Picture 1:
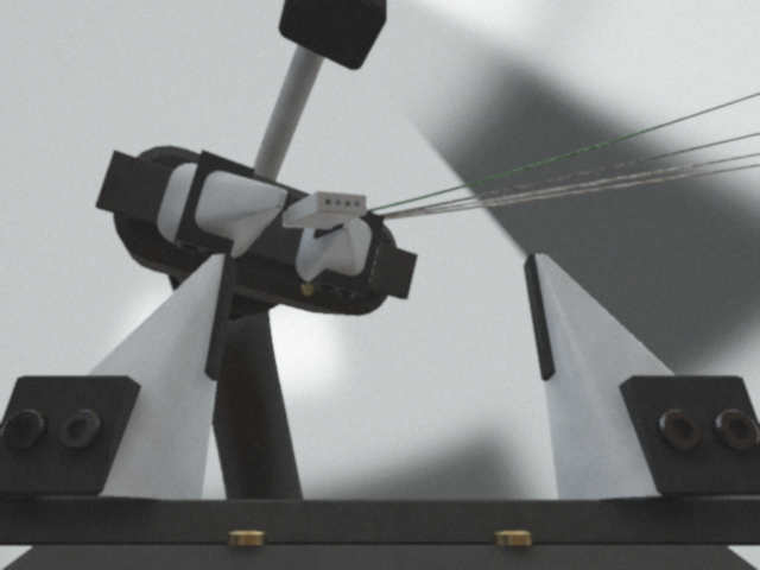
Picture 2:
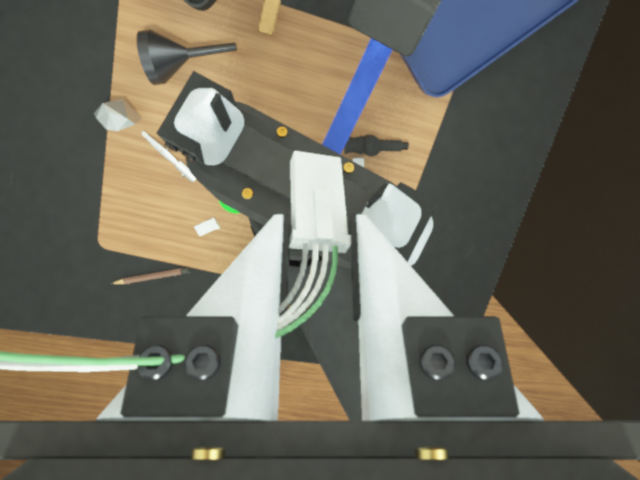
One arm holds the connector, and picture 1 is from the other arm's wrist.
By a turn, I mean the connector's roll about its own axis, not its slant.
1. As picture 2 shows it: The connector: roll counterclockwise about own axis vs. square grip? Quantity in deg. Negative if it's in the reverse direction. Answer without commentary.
-16
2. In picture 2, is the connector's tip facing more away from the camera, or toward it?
away
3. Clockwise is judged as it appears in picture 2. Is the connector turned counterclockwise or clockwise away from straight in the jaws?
clockwise
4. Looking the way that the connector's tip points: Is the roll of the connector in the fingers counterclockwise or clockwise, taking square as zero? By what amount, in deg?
16° clockwise
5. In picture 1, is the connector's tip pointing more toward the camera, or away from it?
toward
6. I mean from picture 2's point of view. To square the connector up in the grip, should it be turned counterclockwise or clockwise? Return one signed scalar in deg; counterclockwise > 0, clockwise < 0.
+16
